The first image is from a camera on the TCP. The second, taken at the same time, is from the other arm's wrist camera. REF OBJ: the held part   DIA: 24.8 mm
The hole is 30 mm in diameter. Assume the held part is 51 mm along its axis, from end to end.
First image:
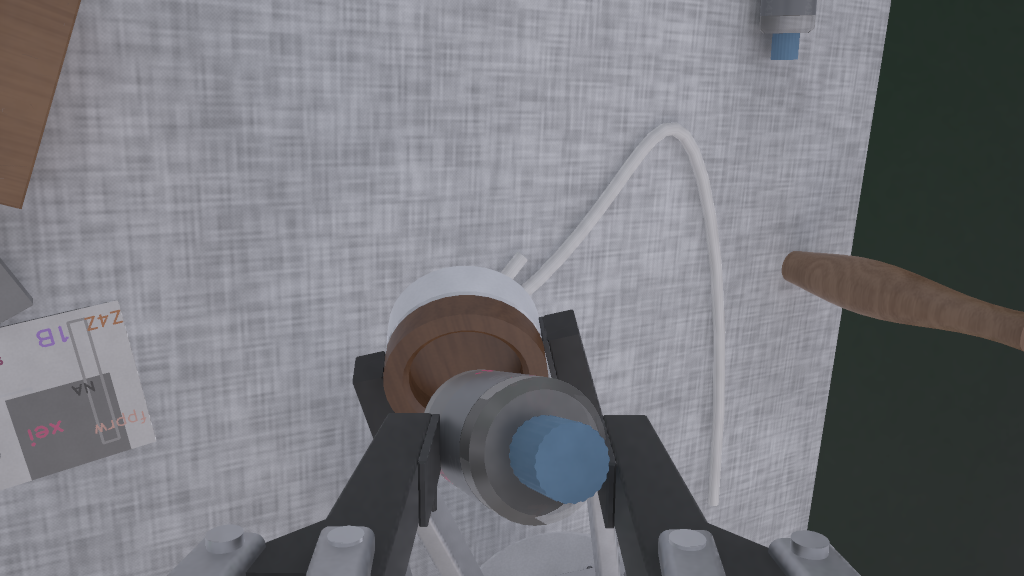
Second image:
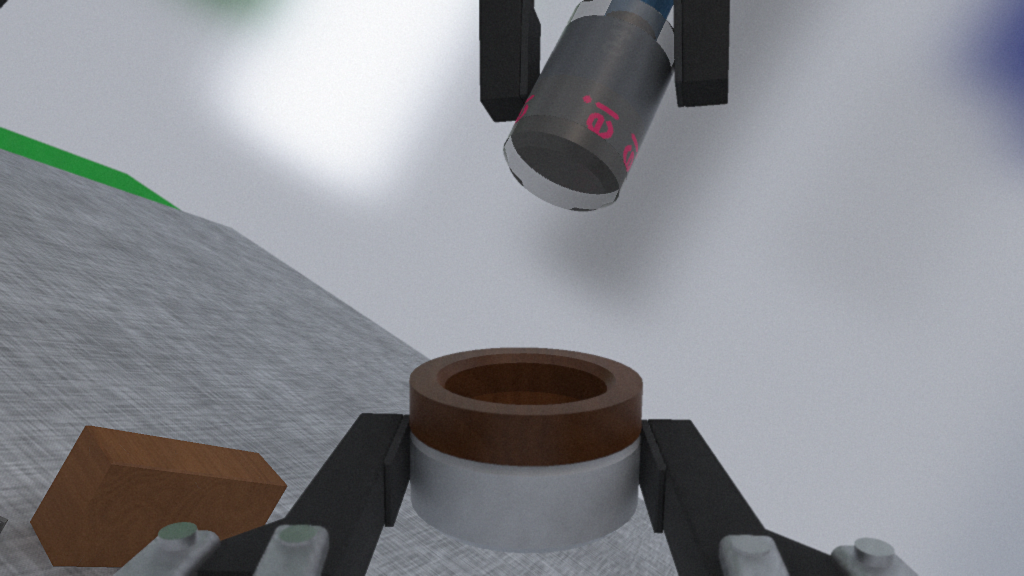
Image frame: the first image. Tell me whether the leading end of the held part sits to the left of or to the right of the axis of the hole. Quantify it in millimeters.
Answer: 1.9 mm right

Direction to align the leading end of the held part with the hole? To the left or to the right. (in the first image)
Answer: Left

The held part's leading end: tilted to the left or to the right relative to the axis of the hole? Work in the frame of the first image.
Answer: Left

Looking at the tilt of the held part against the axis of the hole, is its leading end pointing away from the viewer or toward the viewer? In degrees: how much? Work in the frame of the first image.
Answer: 36° away

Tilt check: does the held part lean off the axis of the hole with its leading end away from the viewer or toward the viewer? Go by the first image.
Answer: Away

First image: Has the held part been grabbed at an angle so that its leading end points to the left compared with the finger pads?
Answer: Yes

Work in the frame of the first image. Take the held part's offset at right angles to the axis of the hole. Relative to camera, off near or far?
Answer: Near

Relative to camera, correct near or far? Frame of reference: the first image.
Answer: Far
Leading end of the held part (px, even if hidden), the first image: (476, 427)
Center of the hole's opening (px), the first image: (466, 381)
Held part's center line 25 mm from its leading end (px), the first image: (515, 442)
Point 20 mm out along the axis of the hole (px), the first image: (468, 435)
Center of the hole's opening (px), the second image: (525, 376)
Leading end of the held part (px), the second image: (556, 180)
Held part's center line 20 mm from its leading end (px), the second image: (594, 102)
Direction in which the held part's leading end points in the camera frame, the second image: [-0.41, 0.85, -0.34]
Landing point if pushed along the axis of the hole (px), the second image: (552, 354)
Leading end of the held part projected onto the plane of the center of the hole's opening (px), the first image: (471, 330)
